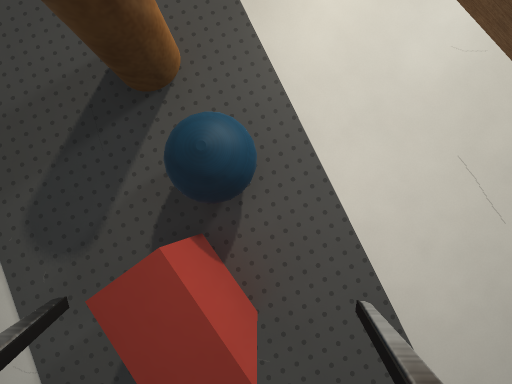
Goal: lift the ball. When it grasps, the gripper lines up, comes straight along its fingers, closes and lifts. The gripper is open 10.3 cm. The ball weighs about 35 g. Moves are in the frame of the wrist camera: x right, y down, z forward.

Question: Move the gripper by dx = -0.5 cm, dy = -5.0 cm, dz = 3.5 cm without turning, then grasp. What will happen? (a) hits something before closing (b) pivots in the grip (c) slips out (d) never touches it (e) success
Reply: e
